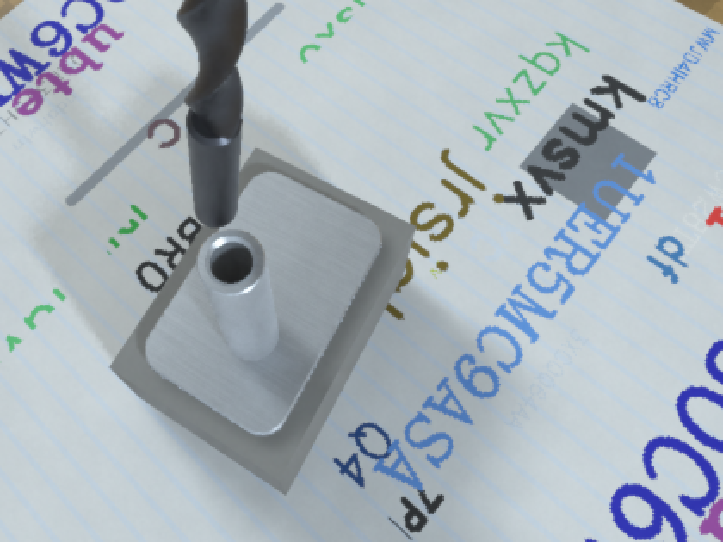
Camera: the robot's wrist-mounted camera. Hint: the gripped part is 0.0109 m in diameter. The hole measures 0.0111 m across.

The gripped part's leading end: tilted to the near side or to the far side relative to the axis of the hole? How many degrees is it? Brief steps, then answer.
Leading end at (215, 208)
50 mm back along its center line: (214, 122)
If it were straight, that would be at (185, 104)
The difference has a component of 23.5 px to the near side
At about 4.39 px/mm, that's 23.5 / 4.39 = 5.4 mm
Its back end leans asin(5.4 / 50) = 6° that way, so its leading end points to the far side
So: 6° to the far side
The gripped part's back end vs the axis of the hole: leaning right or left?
right
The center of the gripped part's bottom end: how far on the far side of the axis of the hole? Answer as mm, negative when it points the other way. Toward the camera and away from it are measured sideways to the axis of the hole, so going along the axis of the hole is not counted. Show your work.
Leading end at (215, 208), hole at (230, 260)
Gap along the axis ≈ 7.8 mm
Pushed straight in, it lands at (219, 220)
Its miss has a component of 41.8 px to the far side
Scale that way ≈ 3.67 px/mm
Offset = 41.8 / 3.67 = 11.4 mm
So: +11.4
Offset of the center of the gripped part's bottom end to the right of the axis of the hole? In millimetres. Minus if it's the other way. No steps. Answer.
0.0
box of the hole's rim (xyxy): [209, 240, 252, 282]
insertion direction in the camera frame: [0.11, 0.50, 0.86]
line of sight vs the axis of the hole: 21°
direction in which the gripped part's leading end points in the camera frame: [0.00, 0.43, 0.90]
